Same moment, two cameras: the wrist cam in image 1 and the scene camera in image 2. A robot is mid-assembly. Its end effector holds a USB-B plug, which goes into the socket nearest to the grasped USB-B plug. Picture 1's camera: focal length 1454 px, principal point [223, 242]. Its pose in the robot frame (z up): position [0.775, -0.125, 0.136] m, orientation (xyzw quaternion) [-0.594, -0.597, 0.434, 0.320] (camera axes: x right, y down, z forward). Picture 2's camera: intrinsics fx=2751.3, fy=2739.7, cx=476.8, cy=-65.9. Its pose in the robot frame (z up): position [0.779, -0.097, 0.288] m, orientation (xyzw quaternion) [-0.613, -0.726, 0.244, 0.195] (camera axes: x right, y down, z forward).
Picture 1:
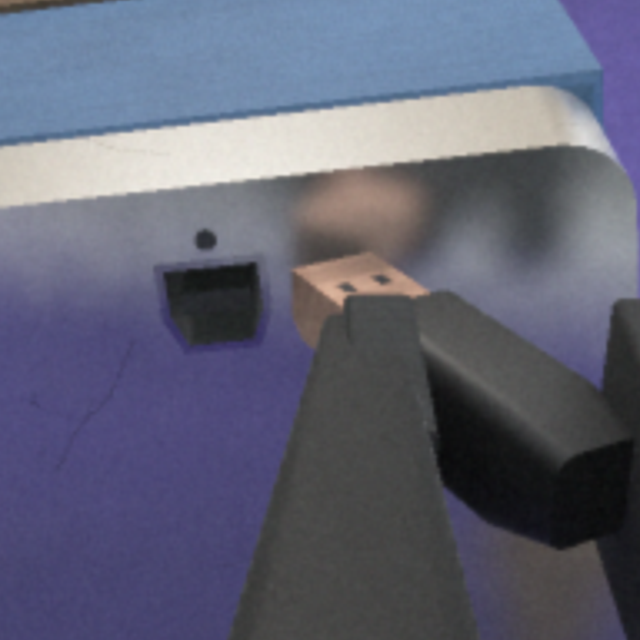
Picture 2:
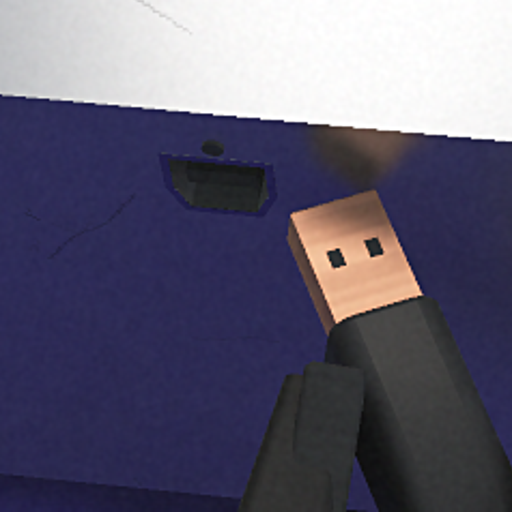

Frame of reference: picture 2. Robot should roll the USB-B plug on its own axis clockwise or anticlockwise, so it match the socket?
anticlockwise
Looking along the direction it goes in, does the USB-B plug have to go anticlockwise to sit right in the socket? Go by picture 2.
Yes
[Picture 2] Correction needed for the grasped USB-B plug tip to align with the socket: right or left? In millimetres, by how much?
Left, 10.1 mm
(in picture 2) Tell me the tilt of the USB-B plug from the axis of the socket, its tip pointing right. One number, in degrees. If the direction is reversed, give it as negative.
-28.9
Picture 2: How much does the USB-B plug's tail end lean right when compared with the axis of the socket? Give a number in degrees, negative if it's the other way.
28.9
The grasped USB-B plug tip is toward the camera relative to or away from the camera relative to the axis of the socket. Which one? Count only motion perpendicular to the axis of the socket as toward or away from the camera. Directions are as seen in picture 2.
Toward
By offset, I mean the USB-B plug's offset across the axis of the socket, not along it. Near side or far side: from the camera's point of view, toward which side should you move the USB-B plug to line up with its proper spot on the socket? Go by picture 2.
Far side
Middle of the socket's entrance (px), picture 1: [215, 305]
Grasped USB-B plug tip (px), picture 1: [328, 296]
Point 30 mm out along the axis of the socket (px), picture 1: [200, 493]
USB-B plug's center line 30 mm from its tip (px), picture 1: [541, 454]
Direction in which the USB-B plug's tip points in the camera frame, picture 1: [-0.46, -0.35, 0.82]
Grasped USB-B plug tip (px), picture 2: [329, 221]
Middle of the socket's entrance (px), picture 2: [220, 186]
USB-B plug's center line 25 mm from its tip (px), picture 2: [433, 463]
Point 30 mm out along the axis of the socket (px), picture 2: [158, 490]
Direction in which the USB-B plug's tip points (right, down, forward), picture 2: [-0.38, -0.76, 0.52]
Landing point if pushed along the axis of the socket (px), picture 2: [334, 188]
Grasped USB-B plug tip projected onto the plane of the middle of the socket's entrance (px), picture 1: [327, 279]
